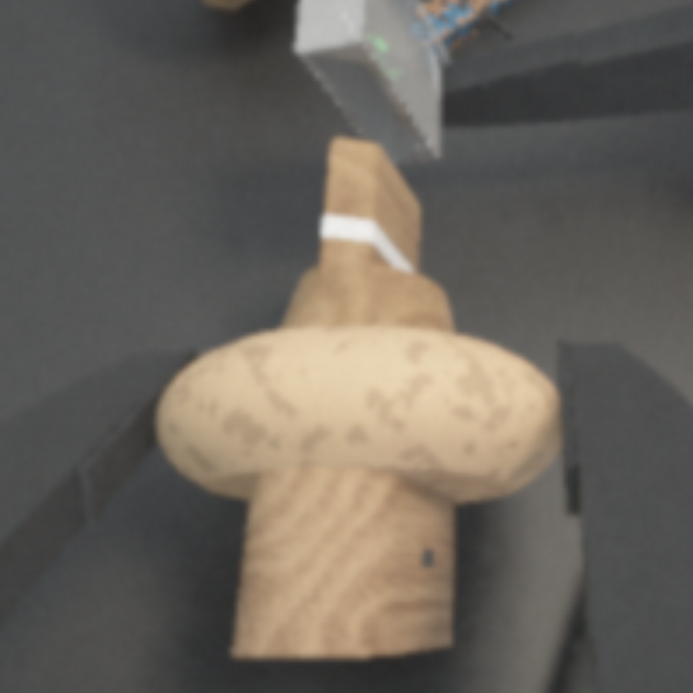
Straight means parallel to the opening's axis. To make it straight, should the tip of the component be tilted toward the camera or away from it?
The tip should be tilted 4° away from the camera.
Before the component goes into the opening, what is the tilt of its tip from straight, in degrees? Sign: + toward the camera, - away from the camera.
+4°
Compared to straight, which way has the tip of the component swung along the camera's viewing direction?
Toward the camera
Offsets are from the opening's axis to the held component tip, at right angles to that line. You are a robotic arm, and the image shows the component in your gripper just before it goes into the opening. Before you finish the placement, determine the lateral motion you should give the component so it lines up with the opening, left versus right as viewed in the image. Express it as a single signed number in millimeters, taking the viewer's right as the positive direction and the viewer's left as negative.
-1.6 mm
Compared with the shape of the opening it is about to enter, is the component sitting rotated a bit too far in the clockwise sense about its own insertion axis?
Yes
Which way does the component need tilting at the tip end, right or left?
Left
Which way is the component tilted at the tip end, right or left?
Right
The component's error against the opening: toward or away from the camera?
Away
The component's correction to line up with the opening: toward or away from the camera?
Toward
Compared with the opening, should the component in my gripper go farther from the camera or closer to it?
It should go closer to the camera.
